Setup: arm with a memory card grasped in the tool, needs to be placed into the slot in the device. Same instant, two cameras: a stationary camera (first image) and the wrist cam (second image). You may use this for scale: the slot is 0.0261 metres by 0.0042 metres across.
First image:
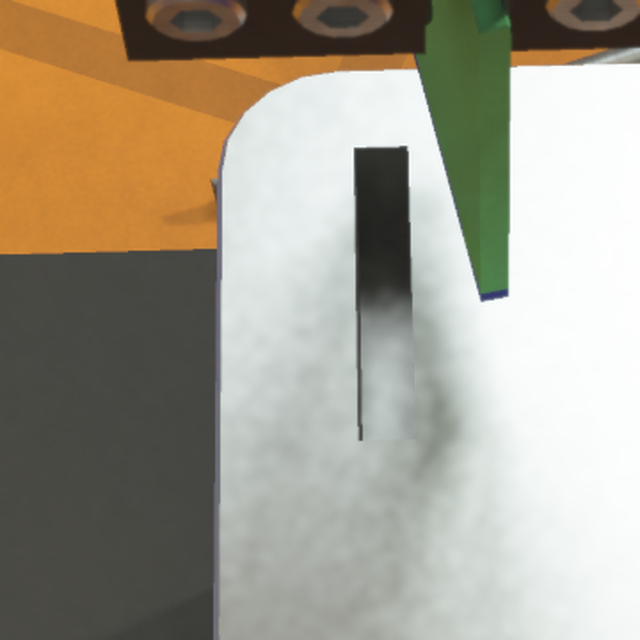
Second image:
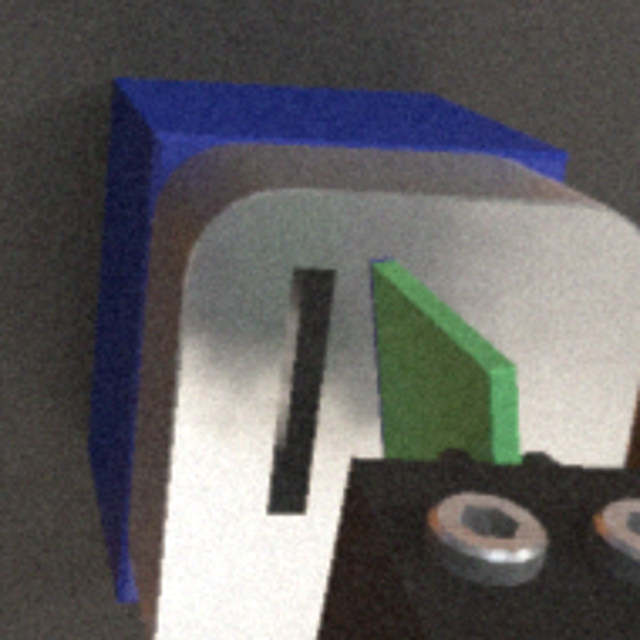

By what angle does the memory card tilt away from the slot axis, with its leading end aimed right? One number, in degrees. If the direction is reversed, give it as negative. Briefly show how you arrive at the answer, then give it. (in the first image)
Leading end at [458, 166]
10 mm back along its center line: [456, 85]
If it were straight, that would be at [456, 85]
The difference has a component of 0.0 px right
At about 14.13 px/mm, that's 0.0 / 14.13 = 0.0 mm
Its back end leans asin(0.0 / 10) = 0° that way
Answer: 0
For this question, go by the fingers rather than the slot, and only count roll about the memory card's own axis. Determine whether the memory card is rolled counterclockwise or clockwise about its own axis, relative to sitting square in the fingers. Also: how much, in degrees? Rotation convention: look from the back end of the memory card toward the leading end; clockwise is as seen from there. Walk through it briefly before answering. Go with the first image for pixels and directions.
Across its leading end, its midline runs from [444, 169] to [472, 164]
Square in the fingers, that would run from [443, 167] to [472, 166]
So it's rolled about 11° counterclockwise
Answer: Counterclockwise, 11 degrees
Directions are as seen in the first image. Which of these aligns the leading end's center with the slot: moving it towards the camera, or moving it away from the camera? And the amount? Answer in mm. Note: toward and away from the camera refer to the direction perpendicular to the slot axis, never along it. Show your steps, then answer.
The first image: leading end at [458, 166], slot at [383, 289]
The second image: leading end at [388, 382], slot at [300, 395]
Let g be the gap along the axis, d the offset away from the first image's camera, and s the offset to the right in the first image
s ≈ 5.8 mm
In the first image it looks 8.7 mm out along the axis: 0.54 g + 0.84 d - 0.02 s = 8.7
In the second image it looks 3.2 mm out along the axis: 0.39 g - 0.74 d + 0.54 s = 3.2
Solving: g = 9.0 mm, d = 4.7 mm
Answer: Towards, 4.7 mm
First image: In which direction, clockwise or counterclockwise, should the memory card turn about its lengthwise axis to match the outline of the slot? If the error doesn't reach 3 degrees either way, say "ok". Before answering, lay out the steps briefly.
Across its leading end, its midline runs from [444, 169] to [472, 164]
Matched to the slot, that would run from [443, 167] to [472, 166]
So it's rolled about 11° counterclockwise
Answer: Clockwise
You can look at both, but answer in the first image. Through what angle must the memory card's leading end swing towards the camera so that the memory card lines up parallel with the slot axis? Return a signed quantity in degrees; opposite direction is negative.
0
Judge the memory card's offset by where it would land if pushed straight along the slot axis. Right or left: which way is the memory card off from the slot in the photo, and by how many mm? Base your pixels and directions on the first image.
Right, 5.8 mm
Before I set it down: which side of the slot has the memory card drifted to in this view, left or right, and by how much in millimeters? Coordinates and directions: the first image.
Right, 5.8 millimeters
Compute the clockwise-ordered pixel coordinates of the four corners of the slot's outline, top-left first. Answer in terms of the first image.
[353, 147], [408, 145], [415, 439], [357, 441]
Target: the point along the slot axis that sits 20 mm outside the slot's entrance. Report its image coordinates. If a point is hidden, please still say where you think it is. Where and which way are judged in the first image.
[375, 134]
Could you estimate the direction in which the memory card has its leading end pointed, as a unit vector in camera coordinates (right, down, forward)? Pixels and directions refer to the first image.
[0.00, 0.49, 0.87]
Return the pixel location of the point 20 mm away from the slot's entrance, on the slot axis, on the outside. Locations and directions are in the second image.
[349, 472]
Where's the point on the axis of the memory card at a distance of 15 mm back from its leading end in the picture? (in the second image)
[437, 441]
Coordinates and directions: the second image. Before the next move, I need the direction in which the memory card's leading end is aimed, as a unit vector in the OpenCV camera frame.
[-0.03, -0.31, 0.95]
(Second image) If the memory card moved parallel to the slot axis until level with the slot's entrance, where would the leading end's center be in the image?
[363, 352]
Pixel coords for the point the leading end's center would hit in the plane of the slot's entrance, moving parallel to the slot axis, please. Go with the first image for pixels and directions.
[459, 235]
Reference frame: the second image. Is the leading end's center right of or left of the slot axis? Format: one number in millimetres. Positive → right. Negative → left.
+6.0
